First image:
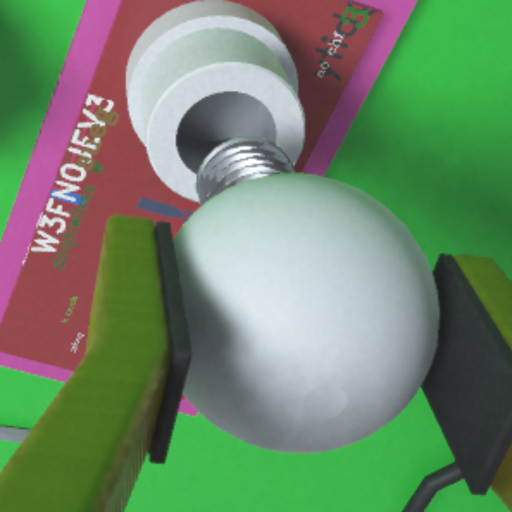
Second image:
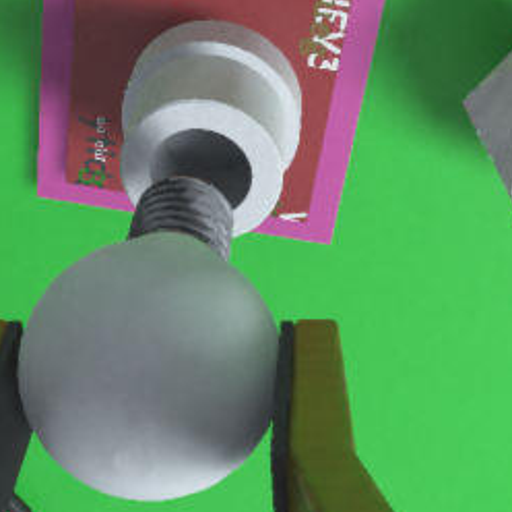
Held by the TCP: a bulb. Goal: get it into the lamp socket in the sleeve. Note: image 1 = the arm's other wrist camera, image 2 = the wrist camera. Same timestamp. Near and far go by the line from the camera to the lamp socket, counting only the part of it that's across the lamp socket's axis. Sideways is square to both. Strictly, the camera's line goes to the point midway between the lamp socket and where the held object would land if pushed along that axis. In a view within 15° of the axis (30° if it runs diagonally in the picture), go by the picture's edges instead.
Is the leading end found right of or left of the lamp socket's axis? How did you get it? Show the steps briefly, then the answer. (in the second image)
Leading end at (184, 216), lamp socket at (201, 174)
Gap along the axis ≈ 12.0 mm
Pushed straight in, it lands at (194, 172)
Its miss has a component of 7.1 px left
Scale that way ≈ 6.84 px/mm
Offset = 7.1 / 6.84 = 1.0 mm
Answer: left

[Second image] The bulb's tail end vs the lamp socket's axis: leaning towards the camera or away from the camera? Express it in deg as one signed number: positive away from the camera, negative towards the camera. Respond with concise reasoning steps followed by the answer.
If it were straight, the bulb would be seen about 34° from end-on
It's seen about 35° from end-on
Its tail end leans 35 - 34 = 1° away from the camera, so its leading end points towards the camera
Answer: +1

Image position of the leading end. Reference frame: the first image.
(244, 178)

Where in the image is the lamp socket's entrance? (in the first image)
(226, 137)

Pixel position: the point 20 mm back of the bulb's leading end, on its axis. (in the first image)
(271, 253)

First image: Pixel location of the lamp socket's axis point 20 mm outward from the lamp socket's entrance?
(247, 203)

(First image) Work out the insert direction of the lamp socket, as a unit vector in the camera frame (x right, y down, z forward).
[0.00, -0.49, 0.87]

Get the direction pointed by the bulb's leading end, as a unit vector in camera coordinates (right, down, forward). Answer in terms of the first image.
[0.00, -0.47, 0.88]

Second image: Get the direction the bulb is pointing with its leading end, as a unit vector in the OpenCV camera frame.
[0.00, -0.63, 0.78]

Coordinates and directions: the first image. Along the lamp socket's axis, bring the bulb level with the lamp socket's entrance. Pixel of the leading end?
(231, 140)

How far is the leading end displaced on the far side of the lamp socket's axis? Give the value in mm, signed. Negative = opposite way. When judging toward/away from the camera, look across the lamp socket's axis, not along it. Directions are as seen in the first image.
+0.8

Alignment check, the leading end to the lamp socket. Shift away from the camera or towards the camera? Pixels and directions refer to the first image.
towards
